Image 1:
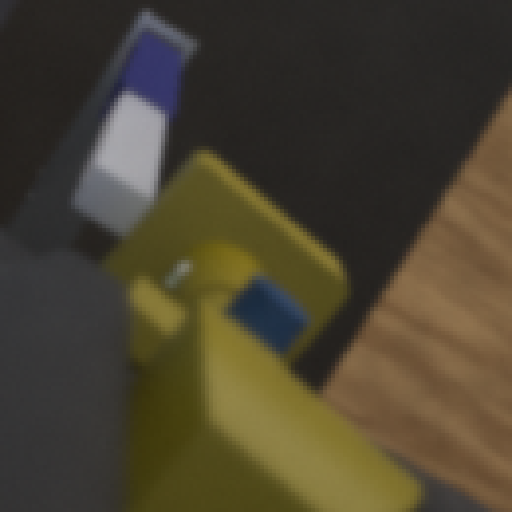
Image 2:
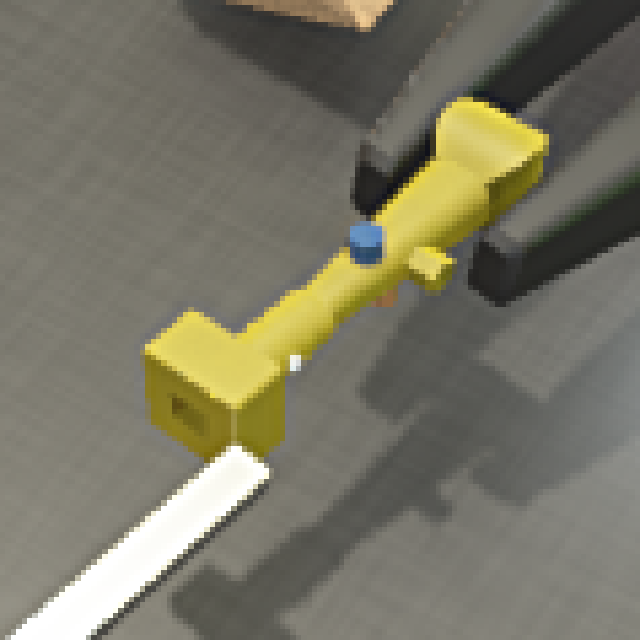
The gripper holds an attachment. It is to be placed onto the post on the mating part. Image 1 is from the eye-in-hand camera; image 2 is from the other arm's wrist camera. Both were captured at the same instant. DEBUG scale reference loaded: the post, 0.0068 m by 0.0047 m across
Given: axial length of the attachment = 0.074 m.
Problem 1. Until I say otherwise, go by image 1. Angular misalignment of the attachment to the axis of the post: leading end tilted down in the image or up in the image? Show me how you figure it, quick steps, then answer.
Leading end at (219, 270)
50 mm back along its center line: (220, 415)
If it were straight, that would be at (227, 436)
The difference has a component of 20.1 px up in the image
At about 14.5 px/mm, that's 20.1 / 14.5 = 1.4 mm
Its rear end leans asin(1.4 / 50) = 2° that way, so its leading end points down in the image
Final answer: Down

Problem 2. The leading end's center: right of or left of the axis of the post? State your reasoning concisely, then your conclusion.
Leading end at (219, 270), post at (111, 202)
Gap along the axis ≈ 0.5 mm
Pushed straight on, it lands at (219, 269)
Its miss has a component of 107.2 px right
Scale that way ≈ 10.01 px/mm
Offset = 107.2 / 10.01 = 10.7 mm
Final answer: Right

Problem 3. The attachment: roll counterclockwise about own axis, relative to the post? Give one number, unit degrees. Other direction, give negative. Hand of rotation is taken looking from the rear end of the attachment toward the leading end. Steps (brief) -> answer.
Across its leading end, its midline runs from (147, 209) to (291, 331)
Matched to the post, that would run from (139, 219) to (298, 321)
So it's rolled about 8° clockwise
Final answer: -8

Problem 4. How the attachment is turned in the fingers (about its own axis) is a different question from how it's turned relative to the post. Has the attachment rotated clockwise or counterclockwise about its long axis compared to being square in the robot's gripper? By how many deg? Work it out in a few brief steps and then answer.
Across its leading end, its midline runs from (147, 209) to (291, 331)
Square in the fingers, that would run from (139, 219) to (298, 321)
So it's rolled about 8° clockwise
Final answer: Clockwise, 8 degrees

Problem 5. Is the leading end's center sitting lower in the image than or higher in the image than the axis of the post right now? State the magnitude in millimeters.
Lower, 6.7 mm

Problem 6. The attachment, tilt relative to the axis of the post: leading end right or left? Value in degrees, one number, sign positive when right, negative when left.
0
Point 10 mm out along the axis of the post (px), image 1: (106, 222)
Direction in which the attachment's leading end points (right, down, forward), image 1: [0.01, 0.04, 1.00]
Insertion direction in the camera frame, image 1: [0.00, 0.01, 1.00]
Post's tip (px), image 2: (251, 468)
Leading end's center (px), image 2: (189, 416)
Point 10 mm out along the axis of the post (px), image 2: (296, 428)
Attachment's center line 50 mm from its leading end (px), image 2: (414, 229)
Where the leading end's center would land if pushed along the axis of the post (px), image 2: (187, 418)

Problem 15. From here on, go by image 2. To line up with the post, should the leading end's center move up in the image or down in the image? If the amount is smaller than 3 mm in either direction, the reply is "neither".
Down

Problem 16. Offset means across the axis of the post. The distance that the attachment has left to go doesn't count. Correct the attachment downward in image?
Yes
